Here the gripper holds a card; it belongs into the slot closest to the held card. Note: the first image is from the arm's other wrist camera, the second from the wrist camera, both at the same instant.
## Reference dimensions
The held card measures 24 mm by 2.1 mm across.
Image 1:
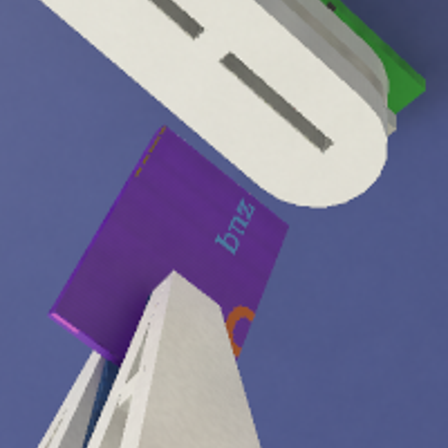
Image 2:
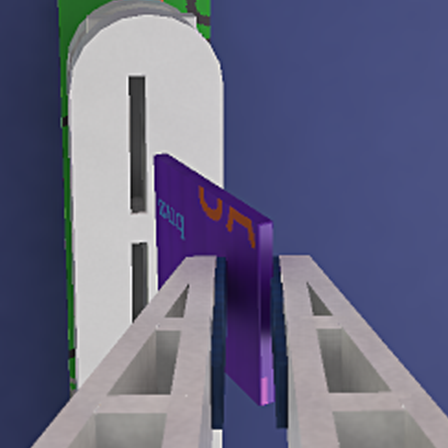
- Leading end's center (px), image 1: [224, 177]
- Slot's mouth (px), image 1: [277, 103]
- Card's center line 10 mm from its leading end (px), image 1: [198, 230]
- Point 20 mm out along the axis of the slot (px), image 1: [261, 170]
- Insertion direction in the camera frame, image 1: [0.13, -0.43, 0.90]
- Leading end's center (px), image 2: [161, 230]
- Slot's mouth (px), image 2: [137, 145]
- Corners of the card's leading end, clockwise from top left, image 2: [152, 154], [166, 152], [170, 303], [158, 306]
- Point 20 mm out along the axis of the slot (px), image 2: [150, 182]
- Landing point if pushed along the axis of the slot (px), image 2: [144, 174]
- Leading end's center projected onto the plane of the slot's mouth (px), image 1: [251, 87]
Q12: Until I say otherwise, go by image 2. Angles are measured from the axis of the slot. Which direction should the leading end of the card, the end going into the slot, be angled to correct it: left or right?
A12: right
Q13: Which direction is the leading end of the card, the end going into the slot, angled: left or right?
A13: left
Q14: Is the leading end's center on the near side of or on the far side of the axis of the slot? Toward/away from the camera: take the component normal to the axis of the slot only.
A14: Far side
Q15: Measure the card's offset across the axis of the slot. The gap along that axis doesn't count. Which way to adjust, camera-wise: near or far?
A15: Near.
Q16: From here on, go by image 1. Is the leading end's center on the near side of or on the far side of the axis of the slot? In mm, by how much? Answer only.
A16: 1.8 mm to the near side
